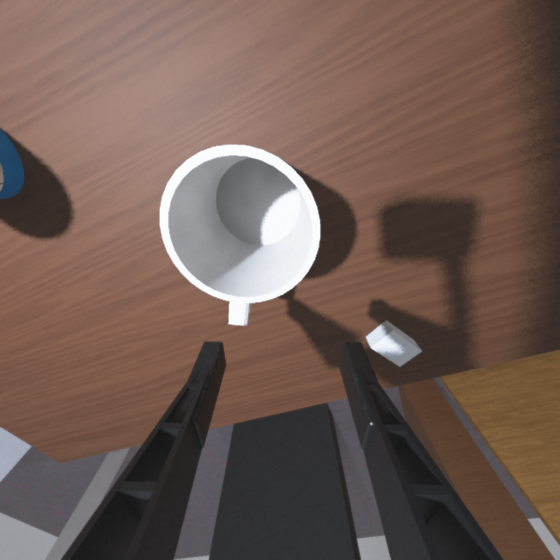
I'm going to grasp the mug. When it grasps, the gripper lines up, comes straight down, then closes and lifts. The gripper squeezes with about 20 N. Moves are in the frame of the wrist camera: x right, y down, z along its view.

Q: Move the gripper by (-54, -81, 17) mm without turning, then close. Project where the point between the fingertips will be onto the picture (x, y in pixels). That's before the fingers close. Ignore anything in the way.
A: (195, 215)

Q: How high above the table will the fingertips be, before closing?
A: 50 mm

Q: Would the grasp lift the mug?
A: Yes.

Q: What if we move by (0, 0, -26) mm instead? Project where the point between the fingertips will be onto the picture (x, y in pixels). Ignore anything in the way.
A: (283, 373)

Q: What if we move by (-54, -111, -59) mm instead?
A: (95, 32)

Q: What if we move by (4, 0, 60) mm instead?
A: (286, 329)

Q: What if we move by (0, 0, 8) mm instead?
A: (282, 349)

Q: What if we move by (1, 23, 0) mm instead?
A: (284, 396)

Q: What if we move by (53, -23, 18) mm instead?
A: (366, 307)

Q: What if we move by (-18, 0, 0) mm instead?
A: (248, 354)

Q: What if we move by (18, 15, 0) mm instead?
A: (315, 381)
